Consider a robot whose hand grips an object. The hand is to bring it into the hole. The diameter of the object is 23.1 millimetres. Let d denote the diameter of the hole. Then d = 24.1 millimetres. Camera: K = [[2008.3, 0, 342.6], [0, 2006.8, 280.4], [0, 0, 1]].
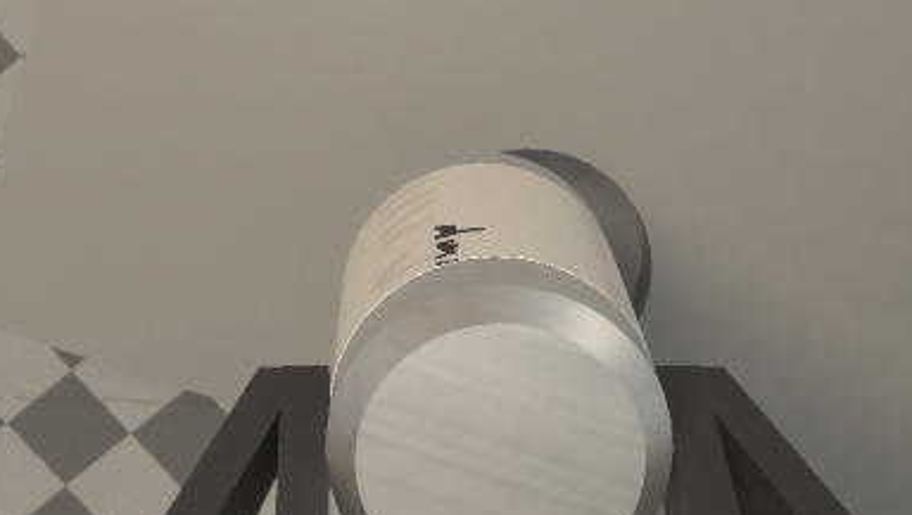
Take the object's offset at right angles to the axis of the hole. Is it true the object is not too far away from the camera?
Yes
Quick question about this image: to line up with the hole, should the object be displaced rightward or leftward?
It should be displaced rightward.
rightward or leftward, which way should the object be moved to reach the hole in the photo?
rightward
